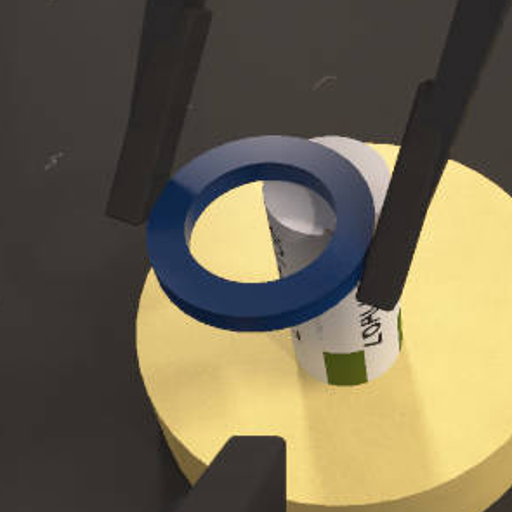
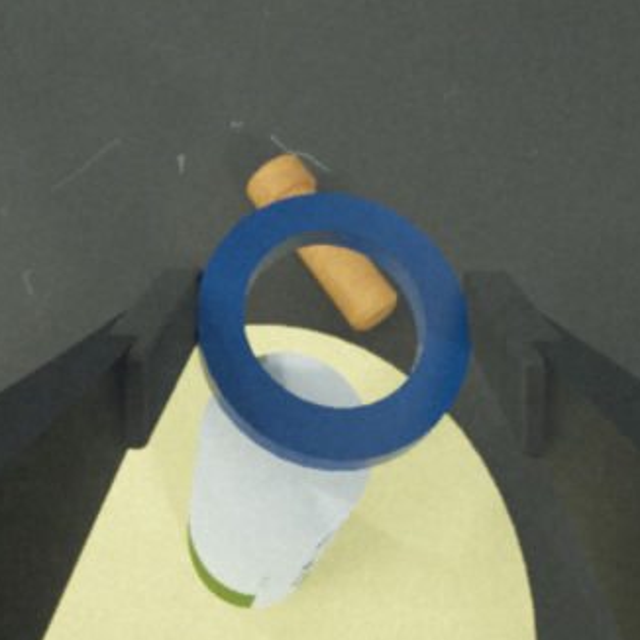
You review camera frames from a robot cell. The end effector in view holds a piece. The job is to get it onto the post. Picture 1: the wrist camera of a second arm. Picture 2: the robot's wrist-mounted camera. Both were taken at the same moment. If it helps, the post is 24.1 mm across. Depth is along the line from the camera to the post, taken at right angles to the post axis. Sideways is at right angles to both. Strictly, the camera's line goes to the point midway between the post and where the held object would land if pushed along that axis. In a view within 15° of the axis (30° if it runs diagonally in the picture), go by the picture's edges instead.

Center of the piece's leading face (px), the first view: (264, 237)
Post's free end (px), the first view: (326, 183)
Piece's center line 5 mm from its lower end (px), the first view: (260, 219)
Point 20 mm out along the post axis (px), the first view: (316, 109)
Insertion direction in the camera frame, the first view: [0.05, 0.68, 0.73]
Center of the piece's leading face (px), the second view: (330, 326)
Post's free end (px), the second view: (286, 438)
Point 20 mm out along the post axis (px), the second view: (306, 385)
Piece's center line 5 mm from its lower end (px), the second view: (335, 311)
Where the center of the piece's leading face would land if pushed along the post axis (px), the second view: (328, 330)
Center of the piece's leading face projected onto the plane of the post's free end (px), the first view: (265, 242)
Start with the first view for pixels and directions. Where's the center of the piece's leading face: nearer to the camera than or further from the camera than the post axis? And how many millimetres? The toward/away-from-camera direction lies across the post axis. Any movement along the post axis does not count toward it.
Nearer, 11.0 mm
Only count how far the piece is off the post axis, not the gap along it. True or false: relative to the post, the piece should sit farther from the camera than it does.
True
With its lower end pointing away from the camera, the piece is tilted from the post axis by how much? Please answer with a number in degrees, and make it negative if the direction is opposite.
0.0
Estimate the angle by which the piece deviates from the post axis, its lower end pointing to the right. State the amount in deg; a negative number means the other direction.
0.0
